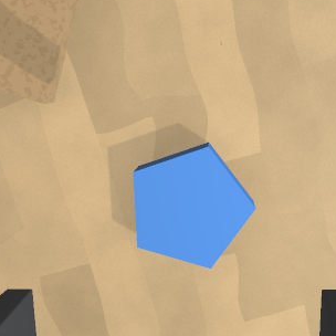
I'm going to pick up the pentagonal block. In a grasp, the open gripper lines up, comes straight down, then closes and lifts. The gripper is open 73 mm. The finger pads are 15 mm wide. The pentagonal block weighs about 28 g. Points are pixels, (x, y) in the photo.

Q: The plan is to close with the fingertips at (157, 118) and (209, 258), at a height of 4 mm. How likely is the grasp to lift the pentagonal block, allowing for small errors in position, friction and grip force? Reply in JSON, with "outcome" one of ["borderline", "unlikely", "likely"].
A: {"outcome": "borderline"}
